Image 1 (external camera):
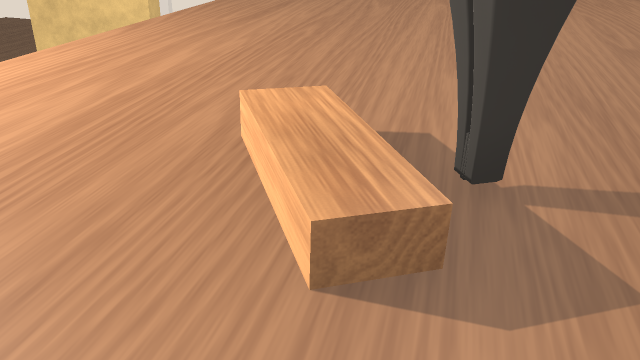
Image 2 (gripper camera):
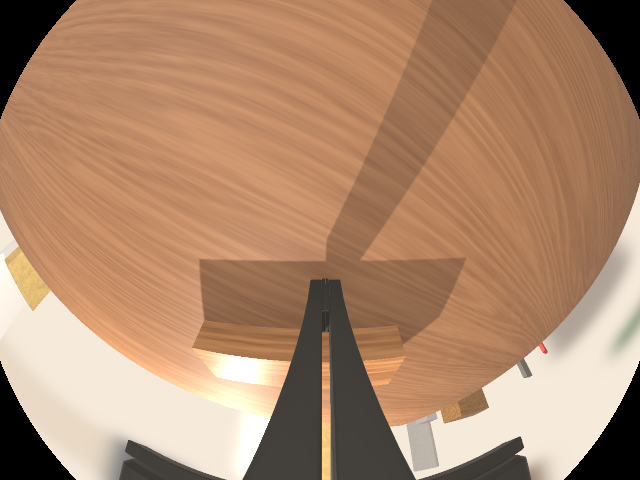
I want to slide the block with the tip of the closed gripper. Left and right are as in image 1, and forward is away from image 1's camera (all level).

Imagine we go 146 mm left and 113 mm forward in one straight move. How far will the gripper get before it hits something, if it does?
About 61 mm
